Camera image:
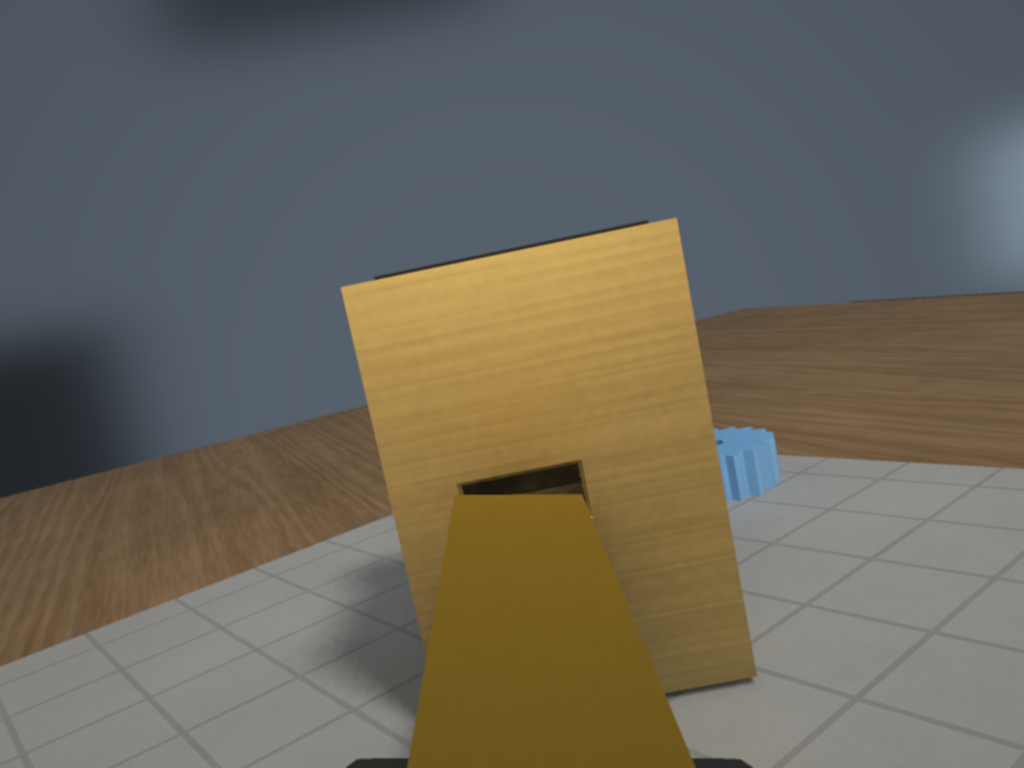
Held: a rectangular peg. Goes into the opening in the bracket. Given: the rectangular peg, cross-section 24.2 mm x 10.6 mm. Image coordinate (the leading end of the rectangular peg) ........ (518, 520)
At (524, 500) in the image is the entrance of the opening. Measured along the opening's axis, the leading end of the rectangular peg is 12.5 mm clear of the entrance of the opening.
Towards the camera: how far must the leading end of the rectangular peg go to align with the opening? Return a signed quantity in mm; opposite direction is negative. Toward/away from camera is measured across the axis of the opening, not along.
0.3
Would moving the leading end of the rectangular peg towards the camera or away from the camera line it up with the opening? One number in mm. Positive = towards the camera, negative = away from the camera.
0.3
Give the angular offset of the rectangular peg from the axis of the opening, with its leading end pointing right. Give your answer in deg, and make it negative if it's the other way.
-2
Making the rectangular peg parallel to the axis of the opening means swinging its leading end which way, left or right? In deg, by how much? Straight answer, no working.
right, 2°
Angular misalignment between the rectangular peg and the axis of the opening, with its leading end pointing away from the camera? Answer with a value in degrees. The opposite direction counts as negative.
1
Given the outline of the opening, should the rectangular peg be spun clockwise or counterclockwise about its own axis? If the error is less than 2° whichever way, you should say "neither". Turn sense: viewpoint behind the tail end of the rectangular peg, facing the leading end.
counterclockwise
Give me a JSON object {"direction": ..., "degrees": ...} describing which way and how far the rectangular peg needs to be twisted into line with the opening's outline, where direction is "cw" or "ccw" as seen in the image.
{"direction": "ccw", "degrees": 12}
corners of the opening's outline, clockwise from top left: (461, 486), (578, 463), (588, 514), (472, 537)
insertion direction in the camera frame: [0.02, -0.14, 0.99]
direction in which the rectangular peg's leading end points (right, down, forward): [-0.02, -0.12, 0.99]
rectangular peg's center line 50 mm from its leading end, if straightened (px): (514, 630)
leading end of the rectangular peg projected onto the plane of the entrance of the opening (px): (518, 502)
